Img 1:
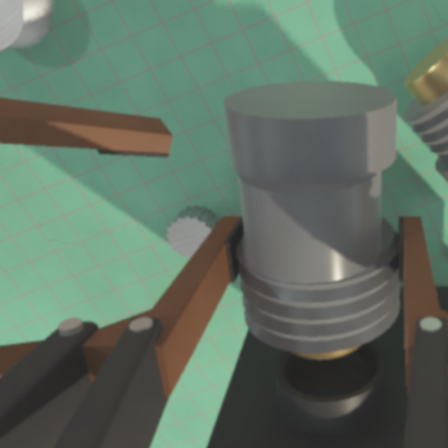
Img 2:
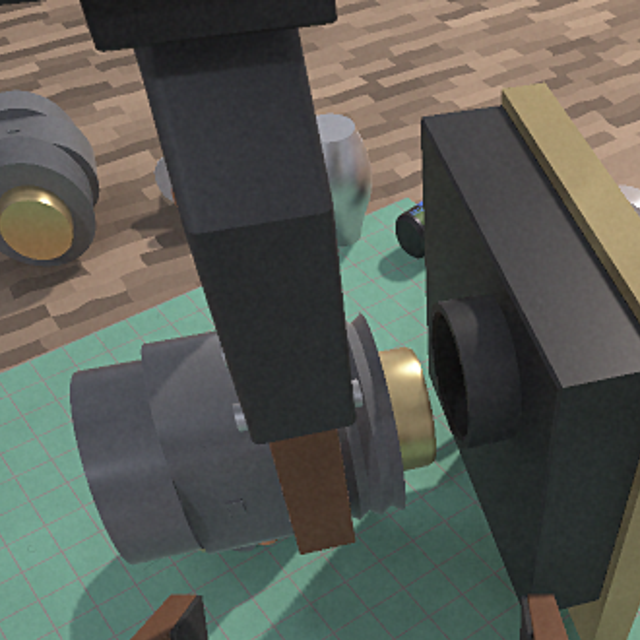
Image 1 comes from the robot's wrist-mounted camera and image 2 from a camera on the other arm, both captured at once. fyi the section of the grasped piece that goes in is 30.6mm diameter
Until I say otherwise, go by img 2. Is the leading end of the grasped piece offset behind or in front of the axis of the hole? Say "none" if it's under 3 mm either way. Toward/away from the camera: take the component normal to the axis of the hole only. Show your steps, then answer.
Img 2: tip at [421, 406], hole at [449, 377]
Img 1: tip at [324, 331], hole at [331, 361]
Let g be the gap along the axis, d the offset away from img 2's camera, and s the offset downward in img 2
s ≈ 5.6 mm
In img 2 it looks 8.5 mm out along the axis: 0.98 g + 0.2 d = 8.5
In img 1 it looks -1.7 mm across the axis (right is positive): 0.78 d - 0.62 s = -1.7
Solving: g = 8.2 mm, d = 2.3 mm
Answer: none
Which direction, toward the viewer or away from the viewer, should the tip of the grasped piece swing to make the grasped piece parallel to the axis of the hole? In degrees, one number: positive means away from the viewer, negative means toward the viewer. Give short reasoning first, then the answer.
If it were straight, the grasped piece would be seen about 81° from end-on
It's seen about 81° from end-on
Its tail end leans 81 - 81 = 0°
Answer: 0
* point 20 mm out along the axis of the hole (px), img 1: [328, 310]
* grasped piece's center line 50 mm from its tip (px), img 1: [316, 192]
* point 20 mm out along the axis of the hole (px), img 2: [373, 393]
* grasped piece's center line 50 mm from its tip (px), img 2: [226, 446]
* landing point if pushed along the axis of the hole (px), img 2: [451, 399]
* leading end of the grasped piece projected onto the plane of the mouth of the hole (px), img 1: [325, 351]
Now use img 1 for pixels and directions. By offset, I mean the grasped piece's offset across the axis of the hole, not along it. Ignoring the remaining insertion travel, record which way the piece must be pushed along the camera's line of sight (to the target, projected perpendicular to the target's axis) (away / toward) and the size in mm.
Toward, 5.8 mm
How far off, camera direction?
5.8 mm too far from the camera.
